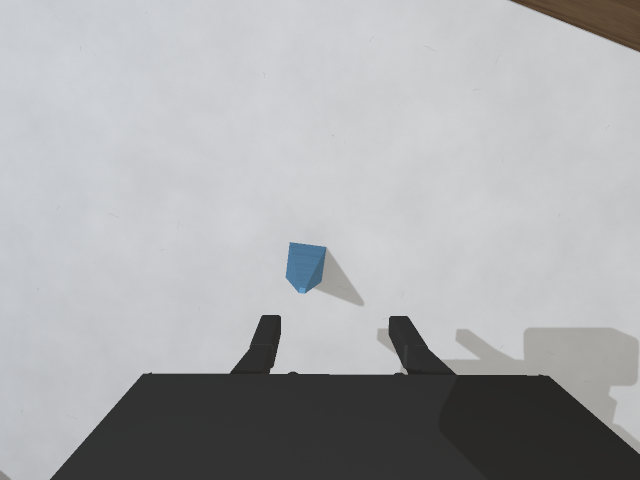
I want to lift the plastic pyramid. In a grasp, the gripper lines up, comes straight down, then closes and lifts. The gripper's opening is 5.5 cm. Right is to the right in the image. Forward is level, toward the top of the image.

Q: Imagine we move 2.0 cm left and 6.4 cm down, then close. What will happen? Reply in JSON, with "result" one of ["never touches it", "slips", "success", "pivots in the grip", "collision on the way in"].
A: {"result": "success"}
